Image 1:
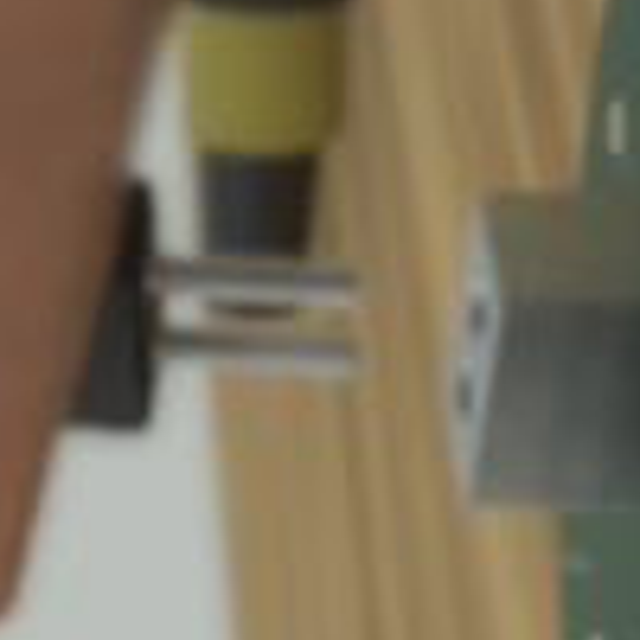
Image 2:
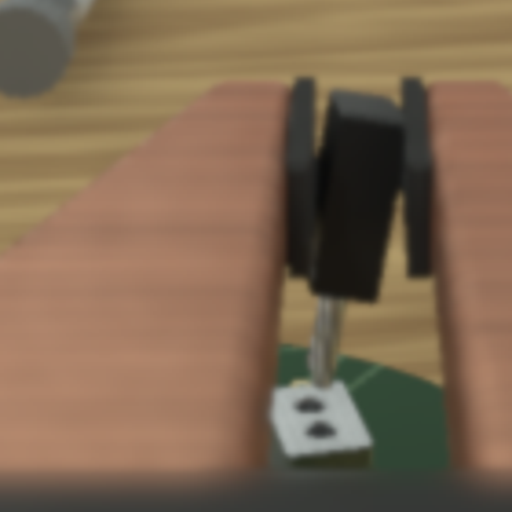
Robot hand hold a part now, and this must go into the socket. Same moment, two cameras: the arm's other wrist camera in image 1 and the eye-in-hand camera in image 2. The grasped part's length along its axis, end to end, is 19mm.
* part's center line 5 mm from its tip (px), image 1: (203,311)
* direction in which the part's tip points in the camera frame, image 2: [-0.18, 0.97, 0.18]
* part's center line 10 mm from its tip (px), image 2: (345,234)
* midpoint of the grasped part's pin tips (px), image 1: (356,321)
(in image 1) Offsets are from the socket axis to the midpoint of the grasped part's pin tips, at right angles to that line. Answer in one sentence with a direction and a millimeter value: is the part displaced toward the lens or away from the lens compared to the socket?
It is displaced 1.2 mm toward the lens.
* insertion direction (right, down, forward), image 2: [0.00, 0.95, 0.32]
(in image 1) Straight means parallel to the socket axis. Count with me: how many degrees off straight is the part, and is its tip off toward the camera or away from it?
12 degrees, toward the camera.
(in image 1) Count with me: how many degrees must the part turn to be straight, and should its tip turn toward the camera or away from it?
12 degrees, away from the camera.
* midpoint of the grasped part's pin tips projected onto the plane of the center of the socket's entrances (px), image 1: (477,319)
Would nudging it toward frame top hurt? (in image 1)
Yes
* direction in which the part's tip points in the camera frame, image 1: [0.97, 0.08, -0.21]
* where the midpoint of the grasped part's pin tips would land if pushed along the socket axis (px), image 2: (319,428)
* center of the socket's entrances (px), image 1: (470,354)
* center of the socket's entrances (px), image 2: (315,417)
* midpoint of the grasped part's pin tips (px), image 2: (318,376)
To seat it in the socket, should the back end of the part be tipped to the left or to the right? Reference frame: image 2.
left
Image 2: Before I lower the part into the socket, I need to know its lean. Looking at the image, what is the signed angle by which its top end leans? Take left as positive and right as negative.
-11°
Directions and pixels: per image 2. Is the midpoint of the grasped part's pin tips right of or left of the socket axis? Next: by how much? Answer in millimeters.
0.2 mm right
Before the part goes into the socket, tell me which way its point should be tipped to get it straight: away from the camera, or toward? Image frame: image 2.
Away
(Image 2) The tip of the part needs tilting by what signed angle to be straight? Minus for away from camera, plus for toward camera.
-8°
